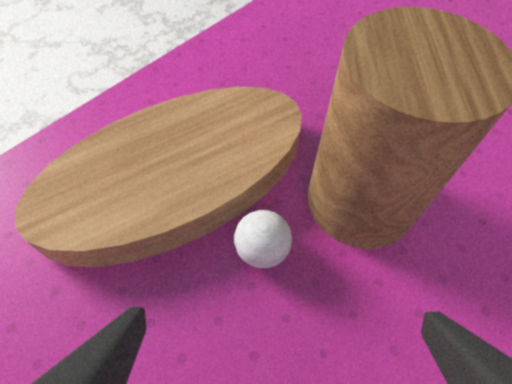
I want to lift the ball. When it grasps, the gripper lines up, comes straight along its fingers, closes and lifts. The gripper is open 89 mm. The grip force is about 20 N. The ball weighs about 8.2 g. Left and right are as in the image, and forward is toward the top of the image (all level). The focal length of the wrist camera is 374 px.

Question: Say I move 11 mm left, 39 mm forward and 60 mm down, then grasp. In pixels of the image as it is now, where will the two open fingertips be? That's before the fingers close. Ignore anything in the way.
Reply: [164, 268] and [337, 270]

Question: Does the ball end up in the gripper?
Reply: No

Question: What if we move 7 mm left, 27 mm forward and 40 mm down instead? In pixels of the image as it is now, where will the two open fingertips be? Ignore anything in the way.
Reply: [160, 277] and [357, 280]

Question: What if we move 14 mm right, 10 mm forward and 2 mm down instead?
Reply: [192, 290] and [453, 293]
